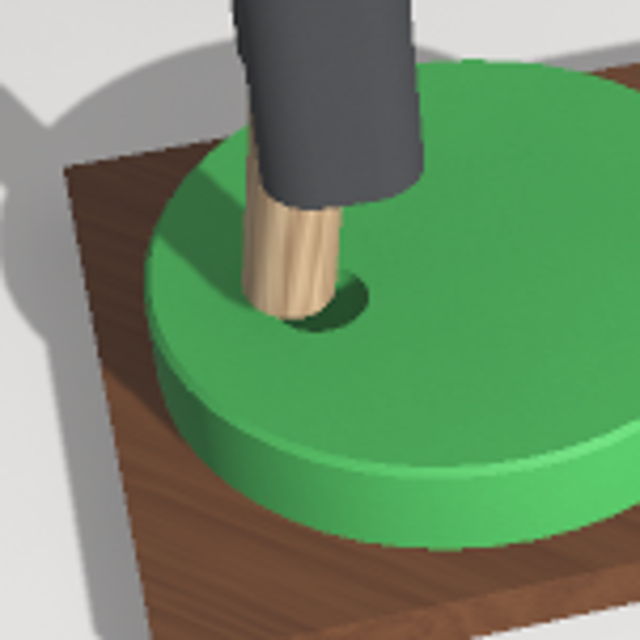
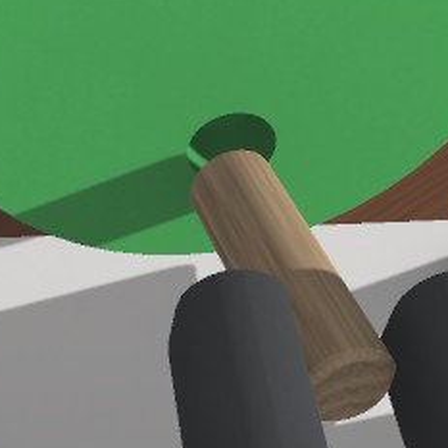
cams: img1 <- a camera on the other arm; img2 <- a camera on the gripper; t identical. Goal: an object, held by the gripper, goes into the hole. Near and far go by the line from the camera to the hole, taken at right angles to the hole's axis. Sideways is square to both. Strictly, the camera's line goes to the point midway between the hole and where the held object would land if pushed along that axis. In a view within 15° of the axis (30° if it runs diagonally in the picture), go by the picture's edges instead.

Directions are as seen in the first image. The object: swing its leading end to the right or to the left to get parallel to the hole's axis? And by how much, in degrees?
7.0 degrees right
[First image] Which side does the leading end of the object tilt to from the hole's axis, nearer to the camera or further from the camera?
Further
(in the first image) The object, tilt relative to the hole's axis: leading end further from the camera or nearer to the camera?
Further
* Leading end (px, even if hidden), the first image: (288, 288)
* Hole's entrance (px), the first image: (320, 299)
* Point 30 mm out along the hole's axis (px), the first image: (292, 72)
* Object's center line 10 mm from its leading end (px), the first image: (292, 224)
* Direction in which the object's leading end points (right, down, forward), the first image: [-0.12, 0.65, 0.75]
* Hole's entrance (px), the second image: (231, 148)
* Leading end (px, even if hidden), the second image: (227, 181)
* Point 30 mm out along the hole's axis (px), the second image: (280, 352)
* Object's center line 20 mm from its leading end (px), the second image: (293, 294)
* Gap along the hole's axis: 2 mm
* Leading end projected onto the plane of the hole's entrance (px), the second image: (225, 169)
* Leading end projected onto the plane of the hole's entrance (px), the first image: (290, 302)
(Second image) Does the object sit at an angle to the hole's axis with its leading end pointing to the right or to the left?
Left
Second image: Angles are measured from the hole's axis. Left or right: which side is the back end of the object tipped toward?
Right
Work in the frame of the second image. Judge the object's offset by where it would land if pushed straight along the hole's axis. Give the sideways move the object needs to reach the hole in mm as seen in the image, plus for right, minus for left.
+1 mm
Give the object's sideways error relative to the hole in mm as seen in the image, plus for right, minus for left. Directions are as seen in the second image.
-1 mm
